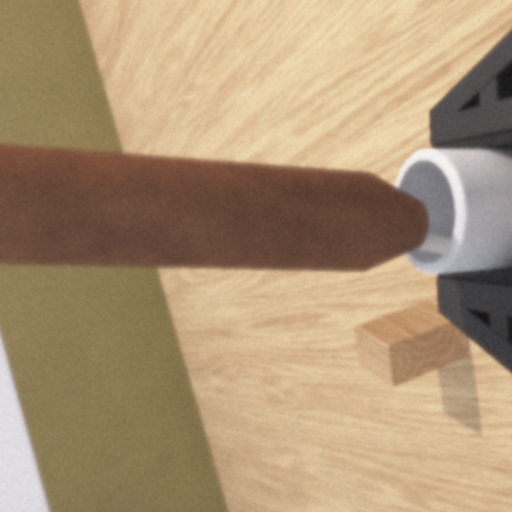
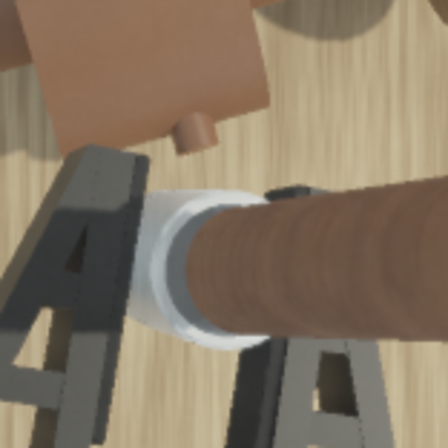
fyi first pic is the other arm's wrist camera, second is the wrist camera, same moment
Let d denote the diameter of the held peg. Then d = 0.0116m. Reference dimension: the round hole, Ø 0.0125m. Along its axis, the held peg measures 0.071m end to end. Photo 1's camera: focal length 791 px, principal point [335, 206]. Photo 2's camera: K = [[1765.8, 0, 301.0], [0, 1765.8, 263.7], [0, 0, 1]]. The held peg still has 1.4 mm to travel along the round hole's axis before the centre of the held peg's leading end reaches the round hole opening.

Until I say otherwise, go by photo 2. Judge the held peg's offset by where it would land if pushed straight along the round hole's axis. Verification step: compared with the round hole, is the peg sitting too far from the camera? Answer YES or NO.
NO
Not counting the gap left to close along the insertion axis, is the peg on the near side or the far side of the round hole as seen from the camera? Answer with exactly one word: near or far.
near
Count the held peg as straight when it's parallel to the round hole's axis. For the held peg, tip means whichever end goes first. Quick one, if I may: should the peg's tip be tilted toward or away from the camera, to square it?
Away
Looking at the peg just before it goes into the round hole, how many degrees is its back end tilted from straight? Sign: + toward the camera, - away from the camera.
-5°
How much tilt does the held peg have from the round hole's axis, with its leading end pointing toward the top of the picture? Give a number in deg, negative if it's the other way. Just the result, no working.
-5
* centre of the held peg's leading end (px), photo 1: [416, 224]
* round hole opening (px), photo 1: [424, 211]
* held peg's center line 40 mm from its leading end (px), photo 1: [59, 206]
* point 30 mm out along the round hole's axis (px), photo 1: [179, 222]
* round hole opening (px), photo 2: [230, 270]
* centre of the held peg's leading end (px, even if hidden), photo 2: [218, 272]
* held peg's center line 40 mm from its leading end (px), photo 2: [419, 261]
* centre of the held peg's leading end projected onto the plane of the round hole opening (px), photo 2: [214, 271]
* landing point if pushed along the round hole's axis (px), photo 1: [426, 223]
